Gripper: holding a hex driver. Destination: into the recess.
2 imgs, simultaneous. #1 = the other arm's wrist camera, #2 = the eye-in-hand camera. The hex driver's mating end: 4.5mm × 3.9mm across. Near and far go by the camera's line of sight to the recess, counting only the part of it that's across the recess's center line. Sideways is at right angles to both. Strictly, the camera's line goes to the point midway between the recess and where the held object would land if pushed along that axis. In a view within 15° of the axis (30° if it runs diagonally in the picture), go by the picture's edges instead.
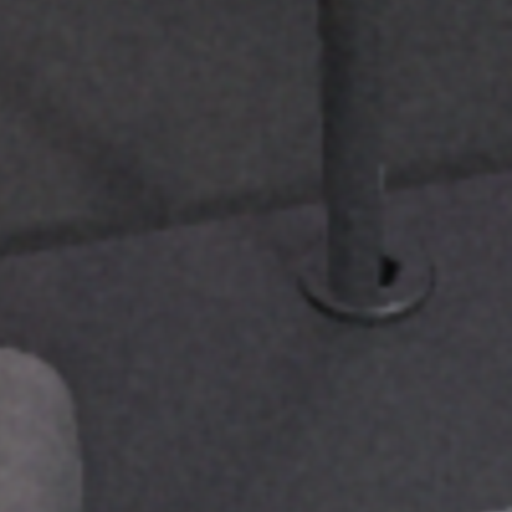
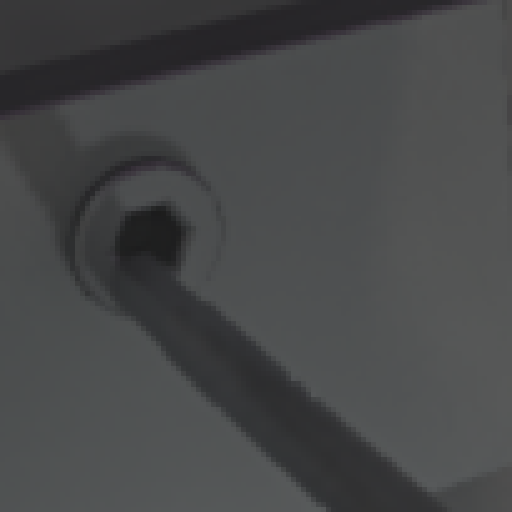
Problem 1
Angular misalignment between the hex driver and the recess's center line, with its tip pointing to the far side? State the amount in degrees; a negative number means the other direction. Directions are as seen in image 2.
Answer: 1
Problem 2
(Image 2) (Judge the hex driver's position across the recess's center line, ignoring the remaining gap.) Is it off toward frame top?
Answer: No
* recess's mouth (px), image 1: (367,265)
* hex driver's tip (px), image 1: (355,285)
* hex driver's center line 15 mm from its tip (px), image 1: (352,139)
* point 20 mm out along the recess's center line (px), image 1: (373,65)
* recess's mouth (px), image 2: (152,242)
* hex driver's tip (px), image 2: (135,282)
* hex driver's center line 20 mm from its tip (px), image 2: (254,392)
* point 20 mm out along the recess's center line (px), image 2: (284,345)
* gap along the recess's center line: 0.2 mm
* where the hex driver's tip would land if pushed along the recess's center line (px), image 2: (134,280)
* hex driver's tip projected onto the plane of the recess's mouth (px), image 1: (355,287)
